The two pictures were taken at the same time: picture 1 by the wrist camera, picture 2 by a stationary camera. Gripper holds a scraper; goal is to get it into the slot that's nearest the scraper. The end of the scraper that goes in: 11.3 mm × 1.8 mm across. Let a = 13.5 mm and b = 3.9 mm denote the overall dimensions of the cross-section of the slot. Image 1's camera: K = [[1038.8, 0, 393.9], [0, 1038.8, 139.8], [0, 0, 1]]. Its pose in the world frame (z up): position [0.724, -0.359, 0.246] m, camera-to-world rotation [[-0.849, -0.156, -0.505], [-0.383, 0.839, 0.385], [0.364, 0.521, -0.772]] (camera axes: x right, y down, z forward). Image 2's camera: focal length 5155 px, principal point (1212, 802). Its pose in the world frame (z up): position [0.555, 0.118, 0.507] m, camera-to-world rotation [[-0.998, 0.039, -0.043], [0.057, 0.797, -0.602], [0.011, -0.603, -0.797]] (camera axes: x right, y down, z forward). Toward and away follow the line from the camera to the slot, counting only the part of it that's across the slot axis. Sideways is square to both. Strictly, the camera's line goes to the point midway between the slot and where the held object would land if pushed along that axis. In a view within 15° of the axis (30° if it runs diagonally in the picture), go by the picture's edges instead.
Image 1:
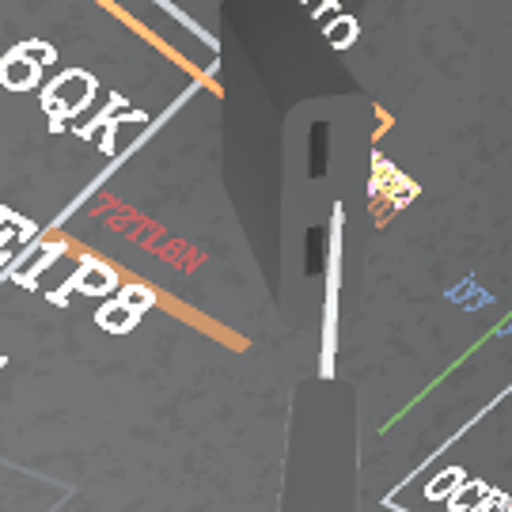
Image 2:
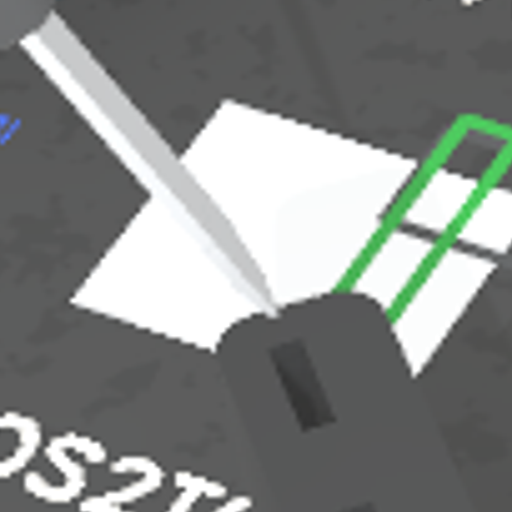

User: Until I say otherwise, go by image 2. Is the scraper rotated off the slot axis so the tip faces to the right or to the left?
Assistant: Right
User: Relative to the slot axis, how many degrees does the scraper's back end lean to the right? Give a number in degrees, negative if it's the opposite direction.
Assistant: -21
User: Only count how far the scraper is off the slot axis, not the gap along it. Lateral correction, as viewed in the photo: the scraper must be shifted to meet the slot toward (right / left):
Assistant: Right
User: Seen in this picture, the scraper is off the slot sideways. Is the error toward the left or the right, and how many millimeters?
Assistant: Toward the left, 1.7 mm
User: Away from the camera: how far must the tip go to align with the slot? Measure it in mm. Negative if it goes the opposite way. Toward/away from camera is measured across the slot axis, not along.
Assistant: 3.3
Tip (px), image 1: (336, 215)
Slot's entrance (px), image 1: (318, 149)
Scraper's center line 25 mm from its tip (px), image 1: (331, 296)
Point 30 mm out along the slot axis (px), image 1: (369, 237)
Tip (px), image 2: (268, 296)
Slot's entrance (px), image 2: (301, 384)
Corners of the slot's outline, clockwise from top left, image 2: (267, 348), (301, 338), (336, 421), (302, 431)
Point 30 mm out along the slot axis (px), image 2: (265, 198)
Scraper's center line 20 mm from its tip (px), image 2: (175, 187)
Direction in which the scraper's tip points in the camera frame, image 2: [0.34, 0.50, 0.80]
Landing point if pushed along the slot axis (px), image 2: (291, 409)
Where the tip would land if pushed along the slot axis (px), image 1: (308, 163)
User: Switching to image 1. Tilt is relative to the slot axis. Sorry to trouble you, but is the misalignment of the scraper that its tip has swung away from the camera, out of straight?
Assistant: Yes
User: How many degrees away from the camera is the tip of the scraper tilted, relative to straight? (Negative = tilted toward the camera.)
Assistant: 13°
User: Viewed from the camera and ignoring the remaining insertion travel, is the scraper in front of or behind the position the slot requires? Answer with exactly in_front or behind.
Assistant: behind
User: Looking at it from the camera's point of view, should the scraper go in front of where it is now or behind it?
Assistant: front
